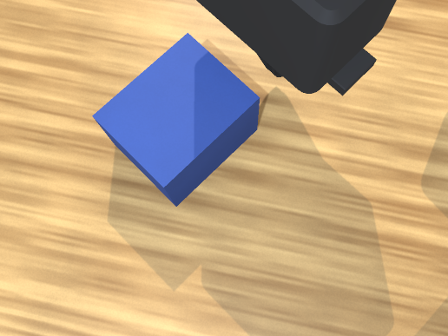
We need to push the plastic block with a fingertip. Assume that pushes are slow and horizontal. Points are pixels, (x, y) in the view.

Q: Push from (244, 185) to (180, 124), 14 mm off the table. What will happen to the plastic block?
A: It slides along with almost no turn.
